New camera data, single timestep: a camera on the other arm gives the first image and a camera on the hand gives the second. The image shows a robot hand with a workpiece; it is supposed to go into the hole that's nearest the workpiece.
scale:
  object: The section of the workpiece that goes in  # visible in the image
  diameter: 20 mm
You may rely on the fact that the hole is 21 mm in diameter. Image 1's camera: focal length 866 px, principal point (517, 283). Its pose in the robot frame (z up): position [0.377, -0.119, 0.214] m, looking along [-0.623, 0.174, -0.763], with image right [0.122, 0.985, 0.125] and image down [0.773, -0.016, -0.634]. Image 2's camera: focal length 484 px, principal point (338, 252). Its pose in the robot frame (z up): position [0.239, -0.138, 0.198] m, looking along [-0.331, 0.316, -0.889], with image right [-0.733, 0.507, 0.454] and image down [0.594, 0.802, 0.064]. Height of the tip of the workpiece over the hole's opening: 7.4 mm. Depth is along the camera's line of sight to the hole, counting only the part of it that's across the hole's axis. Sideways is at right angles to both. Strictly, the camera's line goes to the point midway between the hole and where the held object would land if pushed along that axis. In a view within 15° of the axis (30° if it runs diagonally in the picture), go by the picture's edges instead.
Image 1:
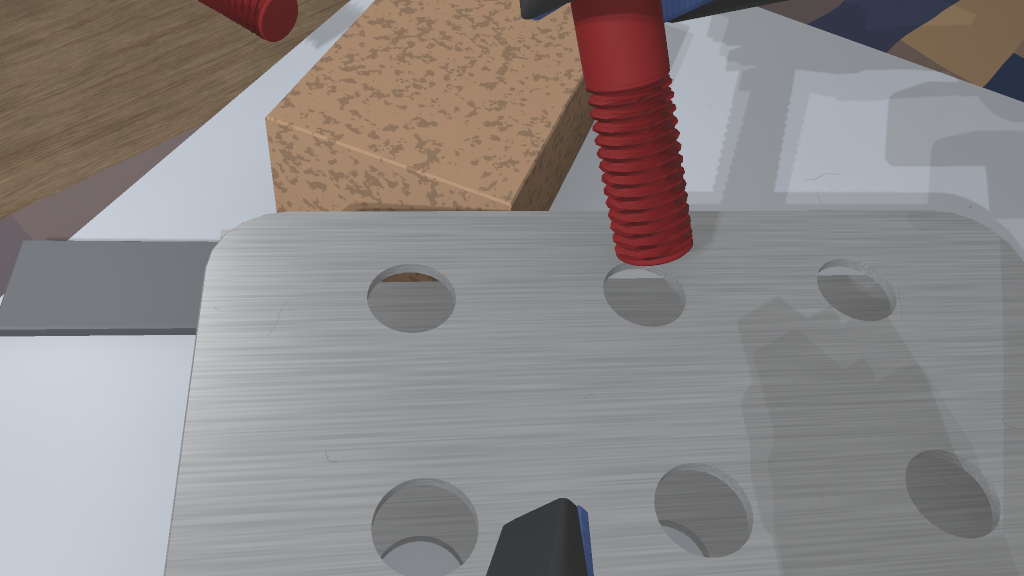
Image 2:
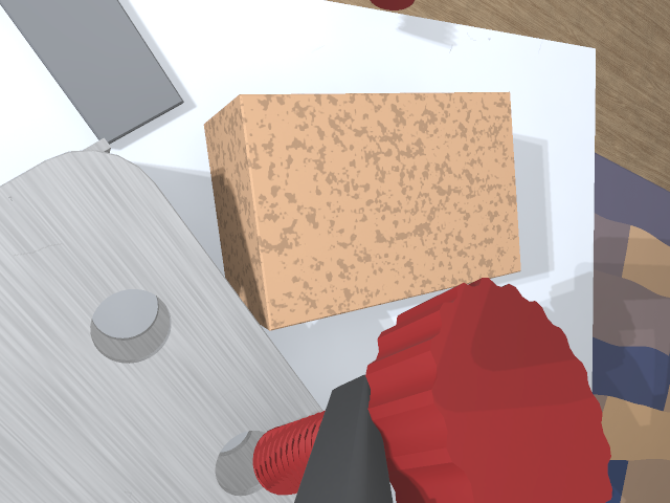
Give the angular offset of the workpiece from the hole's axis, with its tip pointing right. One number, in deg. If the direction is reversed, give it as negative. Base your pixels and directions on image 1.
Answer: 26.0
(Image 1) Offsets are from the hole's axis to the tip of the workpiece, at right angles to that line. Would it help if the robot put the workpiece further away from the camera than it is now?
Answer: No
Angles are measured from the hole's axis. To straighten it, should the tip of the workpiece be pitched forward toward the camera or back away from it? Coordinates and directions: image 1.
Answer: The tip should be pitched back away from the camera.
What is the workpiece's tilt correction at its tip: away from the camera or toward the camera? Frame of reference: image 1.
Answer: The tip needs 16.3° away from the camera.
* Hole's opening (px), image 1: (644, 292)
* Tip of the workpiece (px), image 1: (654, 249)
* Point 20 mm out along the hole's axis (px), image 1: (665, 238)
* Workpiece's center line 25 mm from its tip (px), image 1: (639, 154)
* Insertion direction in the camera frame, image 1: [-0.12, 0.63, 0.76]
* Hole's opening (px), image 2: (248, 463)
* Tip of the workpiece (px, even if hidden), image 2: (280, 460)
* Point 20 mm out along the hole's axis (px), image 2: (268, 495)
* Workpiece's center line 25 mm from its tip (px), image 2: (324, 450)
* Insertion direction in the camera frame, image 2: [-0.45, -0.06, 0.89]
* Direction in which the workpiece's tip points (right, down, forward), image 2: [-0.57, 0.41, 0.71]
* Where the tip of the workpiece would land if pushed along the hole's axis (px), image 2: (272, 450)
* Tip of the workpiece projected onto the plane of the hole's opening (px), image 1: (647, 268)
